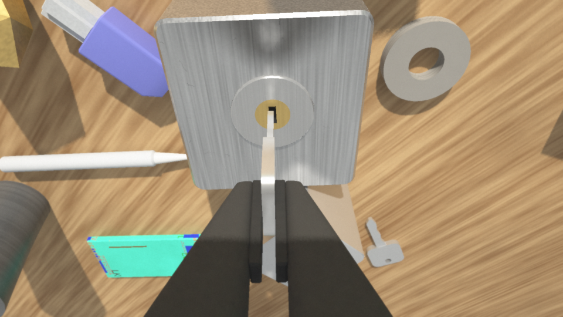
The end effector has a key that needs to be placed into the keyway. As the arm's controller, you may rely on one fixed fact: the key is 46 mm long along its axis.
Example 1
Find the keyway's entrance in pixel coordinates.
[272, 115]
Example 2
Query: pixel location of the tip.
[270, 113]
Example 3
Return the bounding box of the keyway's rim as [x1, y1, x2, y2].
[268, 106, 276, 123]
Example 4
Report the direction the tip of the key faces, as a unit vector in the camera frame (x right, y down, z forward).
[-0.01, -0.61, 0.80]
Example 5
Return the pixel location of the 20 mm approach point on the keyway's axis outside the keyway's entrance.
[272, 151]
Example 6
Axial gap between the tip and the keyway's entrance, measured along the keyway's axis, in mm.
2.2 mm
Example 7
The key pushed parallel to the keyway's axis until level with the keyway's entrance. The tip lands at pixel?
[270, 109]
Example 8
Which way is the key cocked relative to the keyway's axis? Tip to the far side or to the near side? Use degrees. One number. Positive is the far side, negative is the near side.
2
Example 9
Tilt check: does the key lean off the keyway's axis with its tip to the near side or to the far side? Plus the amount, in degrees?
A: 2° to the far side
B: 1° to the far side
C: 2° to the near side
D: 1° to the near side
A
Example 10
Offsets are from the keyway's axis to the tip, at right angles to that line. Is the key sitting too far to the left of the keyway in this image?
Yes
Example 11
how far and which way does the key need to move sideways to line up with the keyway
0.7 mm right
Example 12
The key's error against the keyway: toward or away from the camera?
Toward
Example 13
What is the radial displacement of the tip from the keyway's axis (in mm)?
2.1 mm
